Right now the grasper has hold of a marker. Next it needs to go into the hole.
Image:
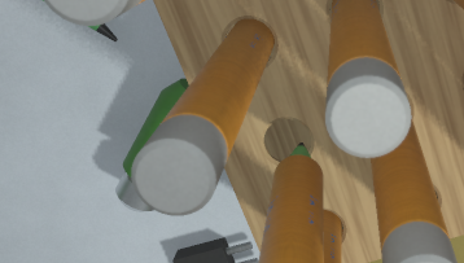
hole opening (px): (287, 142)
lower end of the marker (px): (301, 144)
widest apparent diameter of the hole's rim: 47 px
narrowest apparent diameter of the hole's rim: 44 px
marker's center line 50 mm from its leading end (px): (296, 207)
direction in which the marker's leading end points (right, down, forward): [-0.05, -0.34, 0.94]
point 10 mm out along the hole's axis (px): (284, 153)
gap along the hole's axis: 1.7 mm
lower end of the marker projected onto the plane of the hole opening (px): (301, 142)
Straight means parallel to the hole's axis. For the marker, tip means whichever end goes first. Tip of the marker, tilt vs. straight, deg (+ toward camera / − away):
-2°
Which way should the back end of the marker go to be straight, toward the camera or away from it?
Away from the camera, by 2°.
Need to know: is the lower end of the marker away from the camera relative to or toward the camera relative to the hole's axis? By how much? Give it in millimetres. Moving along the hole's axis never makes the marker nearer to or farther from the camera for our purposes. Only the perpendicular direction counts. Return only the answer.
toward, 0.9 mm
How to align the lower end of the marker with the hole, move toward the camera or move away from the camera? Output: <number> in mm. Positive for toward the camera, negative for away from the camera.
-0.9
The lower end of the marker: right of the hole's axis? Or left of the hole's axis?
right
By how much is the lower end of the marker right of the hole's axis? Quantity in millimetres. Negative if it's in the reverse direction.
4.6
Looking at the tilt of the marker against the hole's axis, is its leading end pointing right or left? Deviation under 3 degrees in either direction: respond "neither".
neither
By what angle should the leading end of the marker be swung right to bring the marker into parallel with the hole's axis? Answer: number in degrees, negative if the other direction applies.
1
